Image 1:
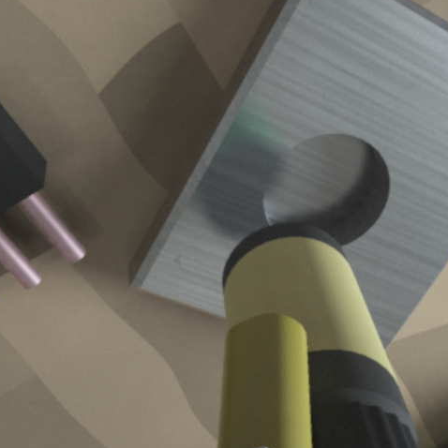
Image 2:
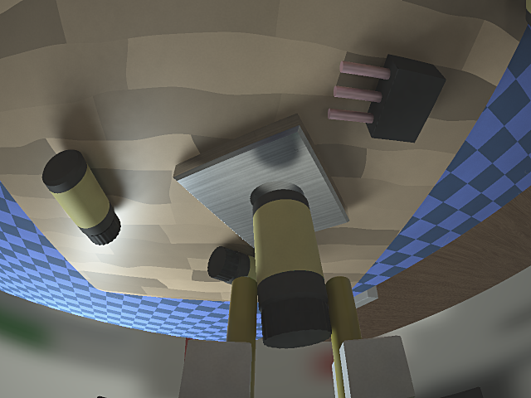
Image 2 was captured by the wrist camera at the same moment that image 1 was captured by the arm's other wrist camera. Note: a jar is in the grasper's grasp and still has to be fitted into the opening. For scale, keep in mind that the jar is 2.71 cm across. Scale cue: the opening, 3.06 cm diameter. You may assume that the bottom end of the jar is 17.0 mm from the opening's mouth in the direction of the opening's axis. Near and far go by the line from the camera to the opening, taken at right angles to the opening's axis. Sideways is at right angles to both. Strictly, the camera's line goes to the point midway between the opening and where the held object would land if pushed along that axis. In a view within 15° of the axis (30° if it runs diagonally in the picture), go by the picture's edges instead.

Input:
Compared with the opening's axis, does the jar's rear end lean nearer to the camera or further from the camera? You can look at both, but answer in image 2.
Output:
nearer
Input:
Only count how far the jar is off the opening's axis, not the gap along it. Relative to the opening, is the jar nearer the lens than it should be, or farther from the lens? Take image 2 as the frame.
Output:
Nearer
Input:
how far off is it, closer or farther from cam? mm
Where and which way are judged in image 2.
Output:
closer, 17 mm
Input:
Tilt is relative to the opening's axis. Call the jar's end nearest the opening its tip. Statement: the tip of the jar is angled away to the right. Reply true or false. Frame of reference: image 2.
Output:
false
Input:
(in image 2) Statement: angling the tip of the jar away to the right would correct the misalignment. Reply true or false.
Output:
true
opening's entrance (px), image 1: (327, 194)
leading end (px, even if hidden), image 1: (284, 273)
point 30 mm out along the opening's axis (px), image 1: (370, 262)
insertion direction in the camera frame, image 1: [-0.20, -0.44, 0.87]
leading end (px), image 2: (280, 205)
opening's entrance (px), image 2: (277, 198)
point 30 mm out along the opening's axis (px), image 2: (279, 246)
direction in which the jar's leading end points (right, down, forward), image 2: [-0.07, -0.75, 0.66]
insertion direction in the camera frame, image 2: [-0.02, -0.79, 0.61]
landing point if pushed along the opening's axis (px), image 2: (278, 179)
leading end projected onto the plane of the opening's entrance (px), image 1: (267, 233)
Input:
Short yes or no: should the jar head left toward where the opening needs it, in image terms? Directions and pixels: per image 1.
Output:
No
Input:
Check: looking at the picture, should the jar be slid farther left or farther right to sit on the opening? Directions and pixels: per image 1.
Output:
Farther right
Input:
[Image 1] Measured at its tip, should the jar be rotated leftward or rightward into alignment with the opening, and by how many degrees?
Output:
Leftward, 5°
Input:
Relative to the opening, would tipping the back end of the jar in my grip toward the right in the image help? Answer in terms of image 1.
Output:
Yes
